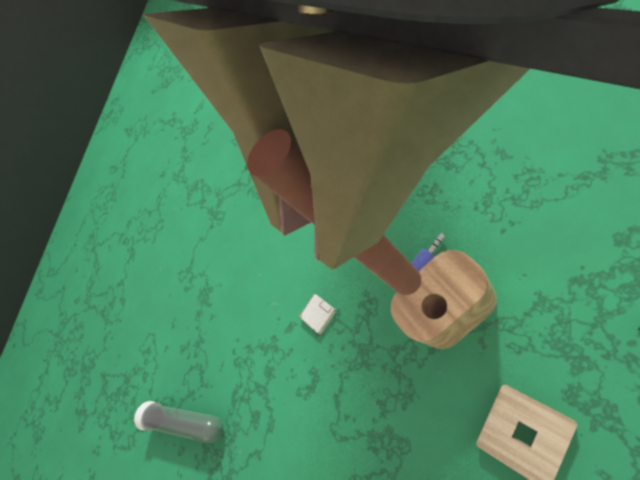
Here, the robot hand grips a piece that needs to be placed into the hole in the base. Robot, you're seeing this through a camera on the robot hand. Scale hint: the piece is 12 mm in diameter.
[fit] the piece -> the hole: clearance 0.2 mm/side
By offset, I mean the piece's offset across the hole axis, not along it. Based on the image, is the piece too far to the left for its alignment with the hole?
Yes
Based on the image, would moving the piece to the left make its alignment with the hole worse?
Yes
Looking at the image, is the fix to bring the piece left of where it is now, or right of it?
The fix is to bring it right.
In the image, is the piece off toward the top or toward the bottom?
Top
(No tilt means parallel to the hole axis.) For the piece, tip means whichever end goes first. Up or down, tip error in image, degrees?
Down 4.9°
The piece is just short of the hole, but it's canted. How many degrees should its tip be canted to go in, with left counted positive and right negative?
+1.6°
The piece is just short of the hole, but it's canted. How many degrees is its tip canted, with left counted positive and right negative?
-1.6°
